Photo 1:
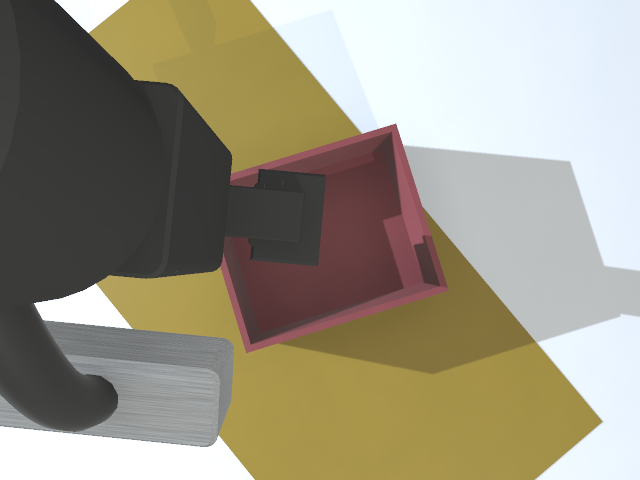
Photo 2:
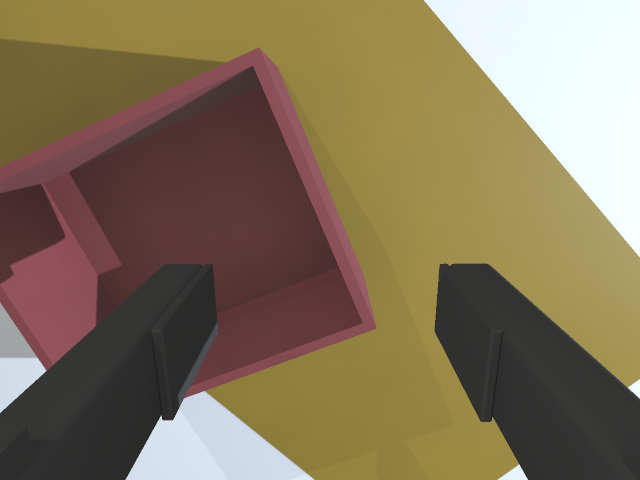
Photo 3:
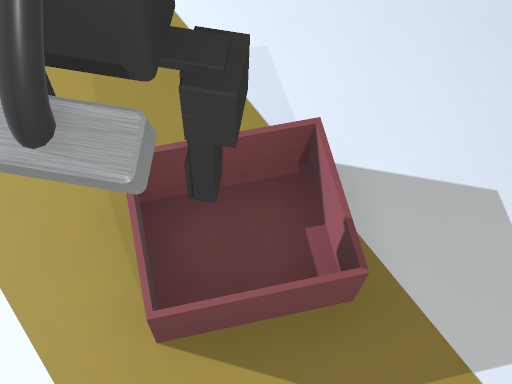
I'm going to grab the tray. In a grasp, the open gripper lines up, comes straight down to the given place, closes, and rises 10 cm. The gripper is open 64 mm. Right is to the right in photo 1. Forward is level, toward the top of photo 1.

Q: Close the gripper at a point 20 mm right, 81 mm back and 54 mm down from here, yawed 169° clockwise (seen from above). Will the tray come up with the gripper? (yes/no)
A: no
